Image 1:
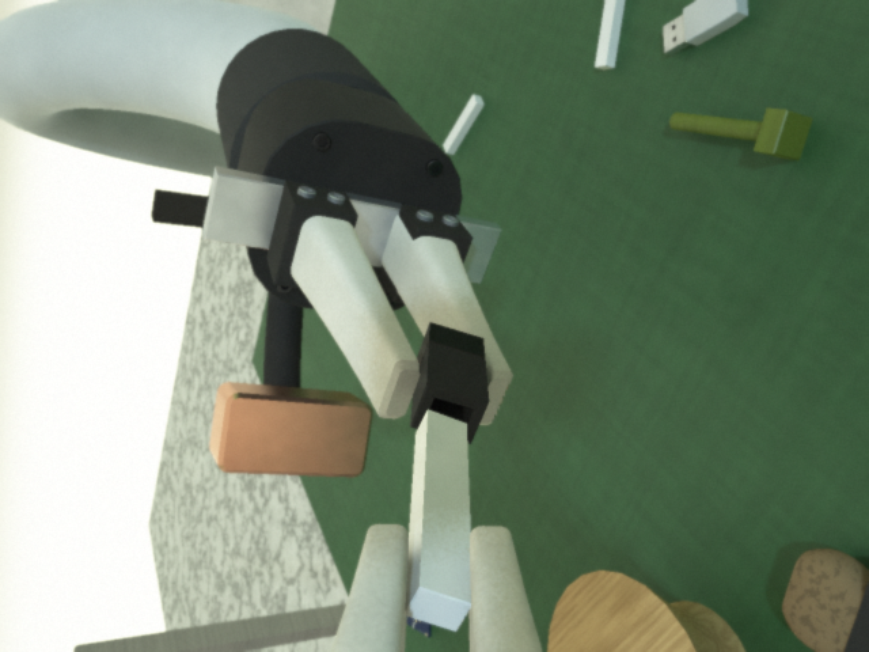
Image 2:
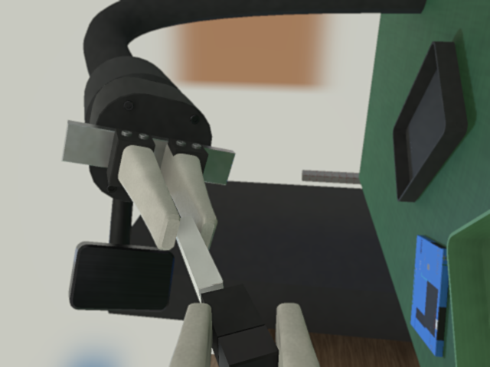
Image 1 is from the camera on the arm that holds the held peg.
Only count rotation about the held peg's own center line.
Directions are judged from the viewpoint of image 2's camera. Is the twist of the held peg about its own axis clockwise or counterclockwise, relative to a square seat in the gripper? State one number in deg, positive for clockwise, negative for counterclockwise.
-22
